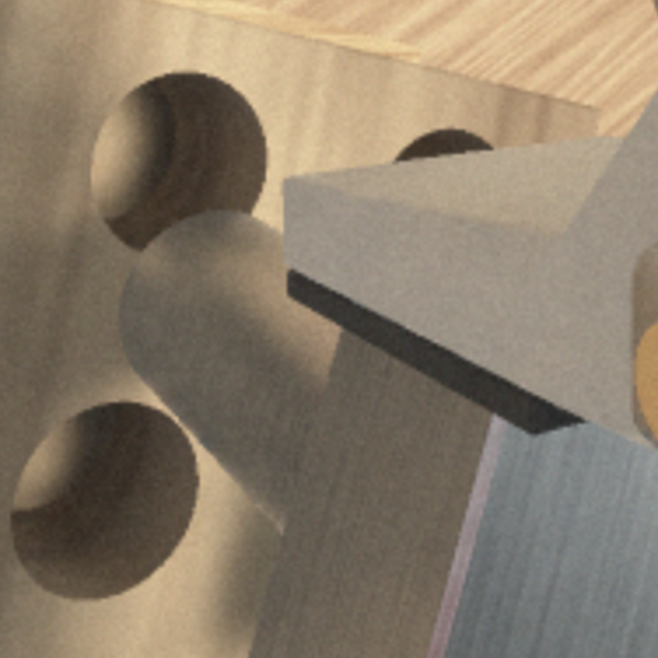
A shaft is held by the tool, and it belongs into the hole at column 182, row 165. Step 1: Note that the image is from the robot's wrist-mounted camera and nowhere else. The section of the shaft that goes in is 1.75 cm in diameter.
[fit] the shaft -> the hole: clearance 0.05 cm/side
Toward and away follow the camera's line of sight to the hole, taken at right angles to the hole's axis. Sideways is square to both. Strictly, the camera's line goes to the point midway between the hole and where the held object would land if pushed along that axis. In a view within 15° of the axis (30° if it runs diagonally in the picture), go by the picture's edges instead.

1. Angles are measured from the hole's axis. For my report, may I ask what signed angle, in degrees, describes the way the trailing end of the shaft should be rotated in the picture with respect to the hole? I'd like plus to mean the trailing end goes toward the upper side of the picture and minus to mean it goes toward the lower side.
+4°
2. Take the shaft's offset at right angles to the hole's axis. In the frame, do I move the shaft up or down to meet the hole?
up
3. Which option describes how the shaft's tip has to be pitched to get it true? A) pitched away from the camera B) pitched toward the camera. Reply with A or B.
B
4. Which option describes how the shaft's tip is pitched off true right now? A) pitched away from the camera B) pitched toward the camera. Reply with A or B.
A
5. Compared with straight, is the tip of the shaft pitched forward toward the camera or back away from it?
The tip is pitched back away from the camera.
